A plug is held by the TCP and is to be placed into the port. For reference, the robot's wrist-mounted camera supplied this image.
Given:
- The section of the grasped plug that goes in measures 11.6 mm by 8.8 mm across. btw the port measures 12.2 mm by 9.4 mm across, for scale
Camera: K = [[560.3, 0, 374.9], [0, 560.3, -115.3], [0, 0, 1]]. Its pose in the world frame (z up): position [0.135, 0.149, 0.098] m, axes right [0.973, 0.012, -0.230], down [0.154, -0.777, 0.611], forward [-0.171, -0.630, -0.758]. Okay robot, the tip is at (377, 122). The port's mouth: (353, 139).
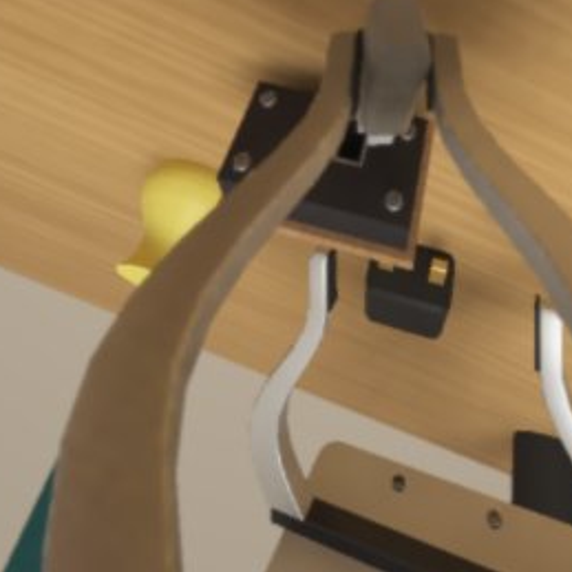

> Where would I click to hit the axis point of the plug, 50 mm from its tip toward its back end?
(398, 32)
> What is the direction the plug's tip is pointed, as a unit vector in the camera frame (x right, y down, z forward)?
[-0.08, 0.68, 0.73]
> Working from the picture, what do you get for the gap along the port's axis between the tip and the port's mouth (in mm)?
13.1 mm
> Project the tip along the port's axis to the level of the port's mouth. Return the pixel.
(376, 145)
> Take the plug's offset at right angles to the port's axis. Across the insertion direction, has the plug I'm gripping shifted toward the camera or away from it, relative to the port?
It has shifted toward the camera.
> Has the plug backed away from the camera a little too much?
No
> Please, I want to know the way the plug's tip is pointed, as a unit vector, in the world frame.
[-0.10, -0.99, -0.11]
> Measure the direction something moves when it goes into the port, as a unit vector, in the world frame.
[0.00, -1.00, 0.00]
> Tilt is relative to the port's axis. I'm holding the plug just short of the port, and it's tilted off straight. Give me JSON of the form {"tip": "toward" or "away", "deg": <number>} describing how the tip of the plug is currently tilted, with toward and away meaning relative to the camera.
{"tip": "away", "deg": 8}
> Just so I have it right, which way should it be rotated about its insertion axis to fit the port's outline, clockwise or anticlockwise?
Clockwise
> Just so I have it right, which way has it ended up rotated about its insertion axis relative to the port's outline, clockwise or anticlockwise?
Anticlockwise
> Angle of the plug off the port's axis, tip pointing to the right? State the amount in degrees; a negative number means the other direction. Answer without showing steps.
-4
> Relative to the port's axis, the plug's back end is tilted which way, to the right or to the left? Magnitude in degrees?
Right, 4°
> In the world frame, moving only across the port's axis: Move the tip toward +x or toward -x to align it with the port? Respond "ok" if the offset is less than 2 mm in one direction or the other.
-x
